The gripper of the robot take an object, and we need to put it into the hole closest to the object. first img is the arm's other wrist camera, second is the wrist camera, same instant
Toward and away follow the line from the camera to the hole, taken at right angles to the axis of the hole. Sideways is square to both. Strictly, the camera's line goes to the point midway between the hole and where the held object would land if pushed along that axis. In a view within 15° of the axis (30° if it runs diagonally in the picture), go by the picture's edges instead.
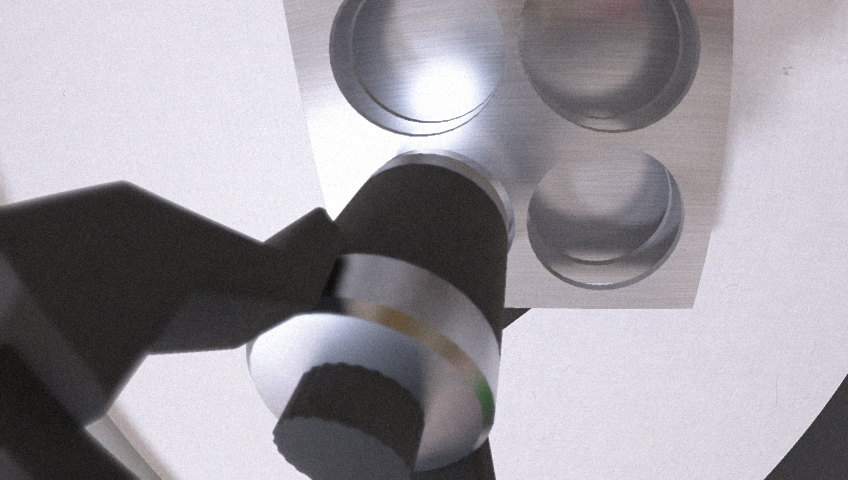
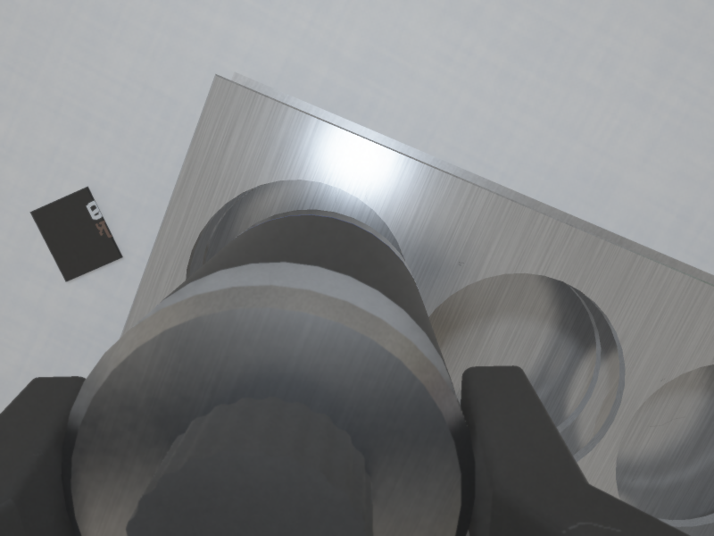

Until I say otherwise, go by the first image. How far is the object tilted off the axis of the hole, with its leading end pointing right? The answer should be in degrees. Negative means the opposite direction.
-1.4
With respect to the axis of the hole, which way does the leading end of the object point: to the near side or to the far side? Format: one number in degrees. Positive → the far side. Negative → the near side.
1.7
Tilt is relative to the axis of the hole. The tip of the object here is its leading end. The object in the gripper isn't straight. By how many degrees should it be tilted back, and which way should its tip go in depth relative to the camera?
1.7°, tip toward the camera
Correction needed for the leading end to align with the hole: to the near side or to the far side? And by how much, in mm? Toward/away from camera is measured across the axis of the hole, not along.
5.2 mm to the far side
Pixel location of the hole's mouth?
(435, 223)
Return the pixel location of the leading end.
(430, 225)
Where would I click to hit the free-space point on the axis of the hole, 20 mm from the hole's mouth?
(422, 255)
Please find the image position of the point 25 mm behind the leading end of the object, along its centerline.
(413, 269)
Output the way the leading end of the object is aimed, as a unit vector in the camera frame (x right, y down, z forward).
[0.18, -0.51, 0.84]
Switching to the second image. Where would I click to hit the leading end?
(312, 316)
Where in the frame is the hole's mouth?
(297, 292)
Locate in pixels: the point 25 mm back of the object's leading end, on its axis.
(302, 355)
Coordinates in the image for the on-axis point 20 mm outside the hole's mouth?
(287, 313)
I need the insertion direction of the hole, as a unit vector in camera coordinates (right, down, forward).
[0.01, -0.17, 0.98]
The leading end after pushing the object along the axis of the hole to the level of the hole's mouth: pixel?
(315, 305)
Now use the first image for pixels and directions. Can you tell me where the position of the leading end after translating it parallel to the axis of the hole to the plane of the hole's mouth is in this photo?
(437, 209)
